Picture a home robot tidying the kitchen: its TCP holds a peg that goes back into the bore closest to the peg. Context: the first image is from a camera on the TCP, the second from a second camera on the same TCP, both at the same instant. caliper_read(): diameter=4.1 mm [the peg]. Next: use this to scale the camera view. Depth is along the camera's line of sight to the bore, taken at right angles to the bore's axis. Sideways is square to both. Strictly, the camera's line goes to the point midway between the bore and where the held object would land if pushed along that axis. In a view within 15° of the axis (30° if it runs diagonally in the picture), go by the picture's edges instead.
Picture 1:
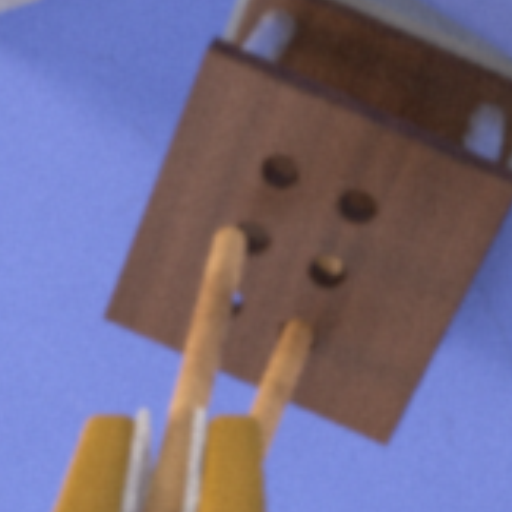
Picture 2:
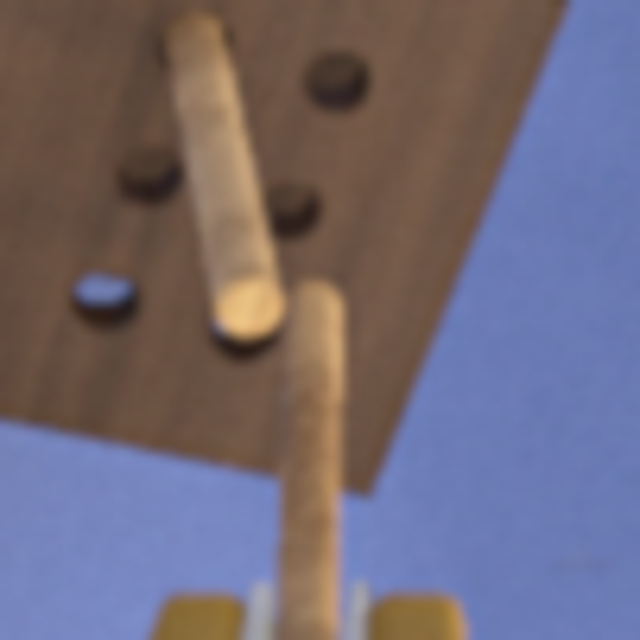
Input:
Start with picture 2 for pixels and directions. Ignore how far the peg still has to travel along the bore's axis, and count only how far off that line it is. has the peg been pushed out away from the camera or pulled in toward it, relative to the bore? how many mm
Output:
pushed out away from the camera, 4.0 mm

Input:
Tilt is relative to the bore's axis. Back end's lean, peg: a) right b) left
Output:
b

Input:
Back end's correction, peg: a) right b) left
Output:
a
